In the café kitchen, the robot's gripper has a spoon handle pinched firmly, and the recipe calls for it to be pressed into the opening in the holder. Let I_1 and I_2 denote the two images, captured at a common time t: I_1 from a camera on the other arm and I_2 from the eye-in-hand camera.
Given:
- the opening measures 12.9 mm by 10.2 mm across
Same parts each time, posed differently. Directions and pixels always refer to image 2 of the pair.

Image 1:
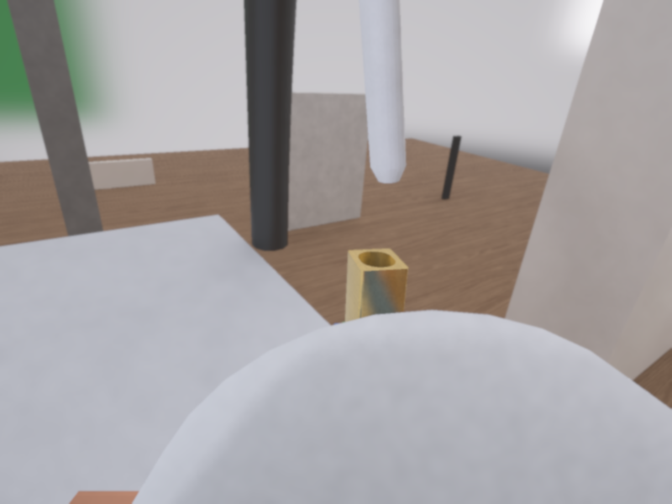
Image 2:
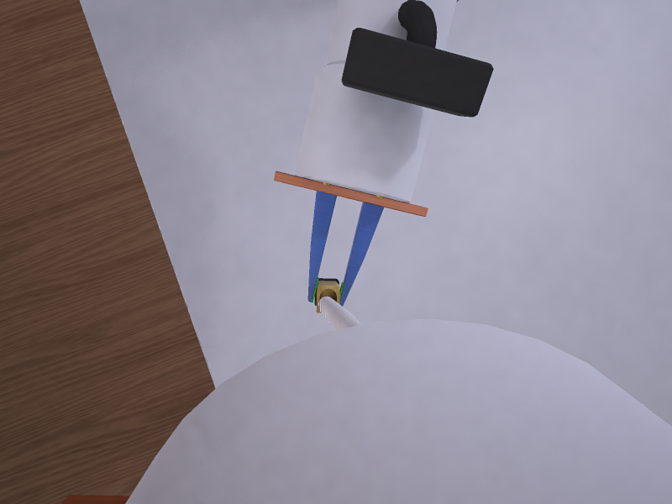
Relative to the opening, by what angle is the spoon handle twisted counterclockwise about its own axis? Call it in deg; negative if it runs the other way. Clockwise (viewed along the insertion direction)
+14
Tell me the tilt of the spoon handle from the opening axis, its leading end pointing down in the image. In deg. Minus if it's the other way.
0
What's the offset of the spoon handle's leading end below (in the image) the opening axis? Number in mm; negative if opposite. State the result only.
+0.1
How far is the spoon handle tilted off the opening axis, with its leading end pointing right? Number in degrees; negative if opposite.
-8
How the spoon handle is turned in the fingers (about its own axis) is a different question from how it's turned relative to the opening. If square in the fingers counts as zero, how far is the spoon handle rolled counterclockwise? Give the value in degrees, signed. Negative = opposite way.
+14
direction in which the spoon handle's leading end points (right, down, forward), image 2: [-0.18, -0.01, 0.98]
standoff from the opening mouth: 22.7 mm

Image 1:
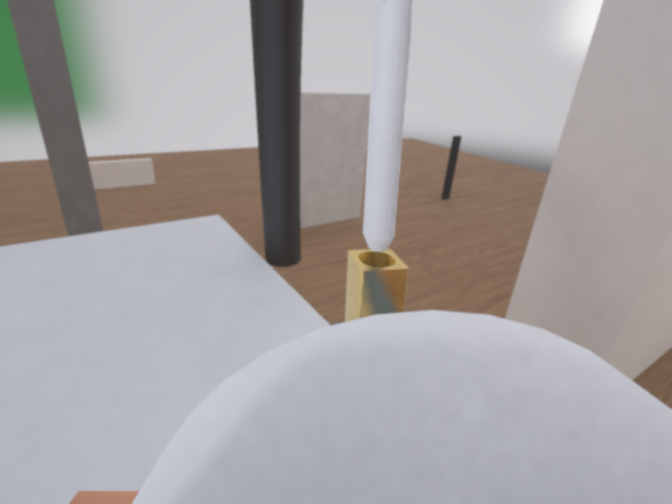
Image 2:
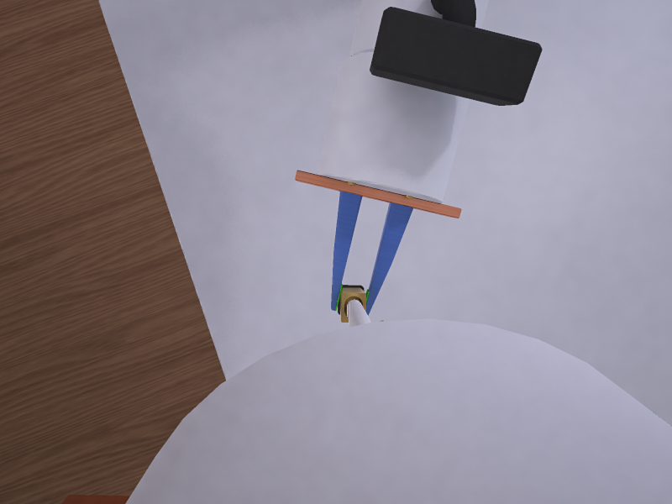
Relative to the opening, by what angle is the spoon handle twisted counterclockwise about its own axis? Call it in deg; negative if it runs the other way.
0
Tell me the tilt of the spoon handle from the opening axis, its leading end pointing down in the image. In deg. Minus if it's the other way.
0
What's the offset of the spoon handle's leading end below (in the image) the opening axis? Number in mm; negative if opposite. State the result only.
0.0
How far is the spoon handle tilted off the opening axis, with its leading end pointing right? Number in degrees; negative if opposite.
0
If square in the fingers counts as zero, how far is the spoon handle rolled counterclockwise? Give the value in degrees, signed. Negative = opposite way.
0
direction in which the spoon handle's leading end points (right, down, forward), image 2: [0.00, 0.01, 1.00]
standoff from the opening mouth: 3.4 mm

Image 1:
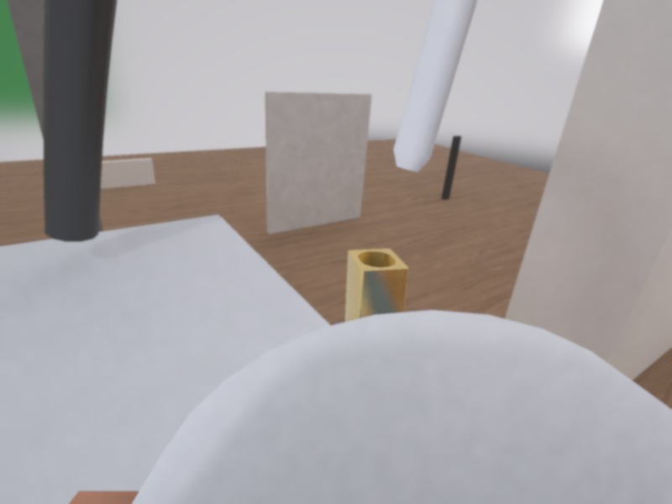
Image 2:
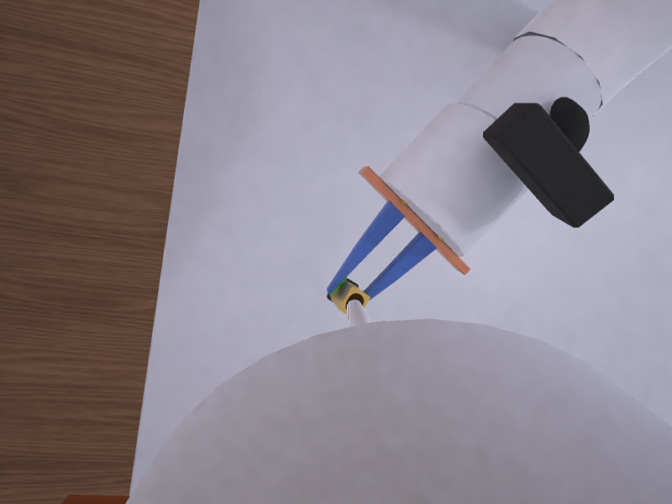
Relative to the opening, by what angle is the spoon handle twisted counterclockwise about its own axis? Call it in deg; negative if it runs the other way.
+27
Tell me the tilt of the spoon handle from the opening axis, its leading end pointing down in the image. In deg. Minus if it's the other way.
+6
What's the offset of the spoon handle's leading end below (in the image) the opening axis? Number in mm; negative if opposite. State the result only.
-3.3
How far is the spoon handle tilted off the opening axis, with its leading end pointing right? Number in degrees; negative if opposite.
+10
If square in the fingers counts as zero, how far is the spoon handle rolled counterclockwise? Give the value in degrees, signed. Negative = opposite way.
-2
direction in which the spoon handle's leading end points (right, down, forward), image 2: [0.00, 0.01, 1.00]
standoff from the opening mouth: 25.9 mm
